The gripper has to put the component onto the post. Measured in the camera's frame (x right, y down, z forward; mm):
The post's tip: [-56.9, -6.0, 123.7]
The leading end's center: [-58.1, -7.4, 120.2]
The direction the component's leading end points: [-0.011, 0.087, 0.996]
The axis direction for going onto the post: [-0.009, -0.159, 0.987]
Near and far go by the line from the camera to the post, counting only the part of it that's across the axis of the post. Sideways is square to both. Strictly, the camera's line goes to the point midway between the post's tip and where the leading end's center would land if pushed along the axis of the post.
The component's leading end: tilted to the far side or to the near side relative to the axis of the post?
Far side
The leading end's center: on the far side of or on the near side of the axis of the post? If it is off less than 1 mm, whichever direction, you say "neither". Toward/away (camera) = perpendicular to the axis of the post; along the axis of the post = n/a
neither
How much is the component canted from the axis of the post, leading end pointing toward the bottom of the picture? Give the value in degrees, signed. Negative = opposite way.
+14
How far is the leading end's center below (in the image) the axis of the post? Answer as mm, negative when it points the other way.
-2.1
